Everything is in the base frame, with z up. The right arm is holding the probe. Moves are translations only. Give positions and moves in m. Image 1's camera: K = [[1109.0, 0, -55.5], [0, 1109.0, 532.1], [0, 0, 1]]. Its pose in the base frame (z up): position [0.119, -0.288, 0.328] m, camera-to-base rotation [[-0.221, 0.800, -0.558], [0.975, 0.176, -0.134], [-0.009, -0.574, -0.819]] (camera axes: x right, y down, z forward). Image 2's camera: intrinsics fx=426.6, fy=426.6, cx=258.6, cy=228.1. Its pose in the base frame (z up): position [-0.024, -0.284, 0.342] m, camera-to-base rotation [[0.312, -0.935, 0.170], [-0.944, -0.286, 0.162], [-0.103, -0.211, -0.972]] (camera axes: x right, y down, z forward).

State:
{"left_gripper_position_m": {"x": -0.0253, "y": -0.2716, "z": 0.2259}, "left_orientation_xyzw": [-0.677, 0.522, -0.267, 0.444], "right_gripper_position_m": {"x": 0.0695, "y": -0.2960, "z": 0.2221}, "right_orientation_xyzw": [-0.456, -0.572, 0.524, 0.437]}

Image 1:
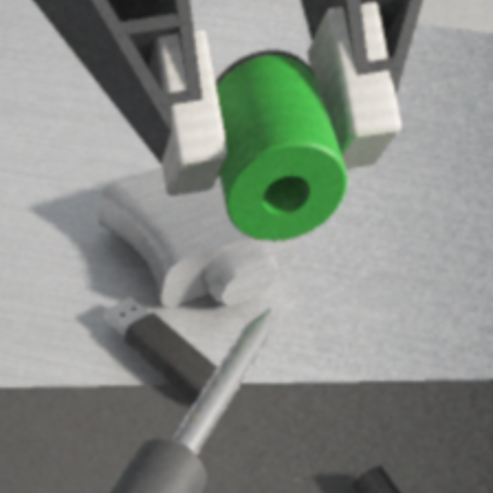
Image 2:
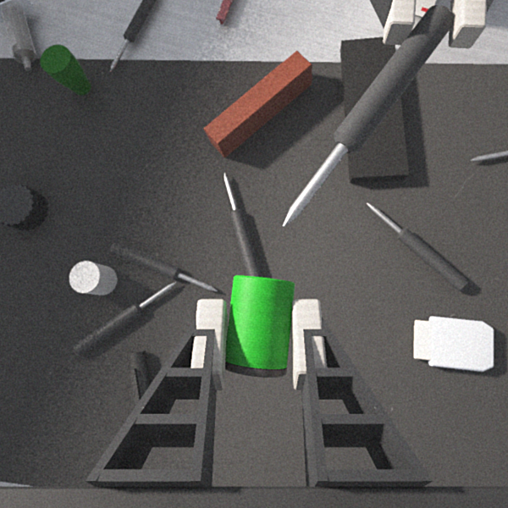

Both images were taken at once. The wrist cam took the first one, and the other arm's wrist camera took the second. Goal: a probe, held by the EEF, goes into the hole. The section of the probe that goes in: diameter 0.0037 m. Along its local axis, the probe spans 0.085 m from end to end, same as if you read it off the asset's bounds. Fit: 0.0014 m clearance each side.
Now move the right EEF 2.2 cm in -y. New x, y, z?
{"x": 0.0695, "y": -0.3180, "z": 0.2221}
